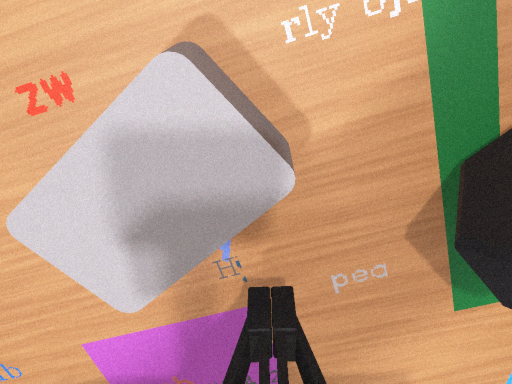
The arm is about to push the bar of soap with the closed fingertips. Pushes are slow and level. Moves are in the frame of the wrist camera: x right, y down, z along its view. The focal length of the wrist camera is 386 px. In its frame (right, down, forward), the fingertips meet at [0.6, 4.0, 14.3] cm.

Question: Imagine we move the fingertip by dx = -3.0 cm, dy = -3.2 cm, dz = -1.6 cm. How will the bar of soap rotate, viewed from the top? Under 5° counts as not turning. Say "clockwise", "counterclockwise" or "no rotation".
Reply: no rotation

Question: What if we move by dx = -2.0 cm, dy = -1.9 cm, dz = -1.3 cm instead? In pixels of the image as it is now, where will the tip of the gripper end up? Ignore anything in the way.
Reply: [213, 253]
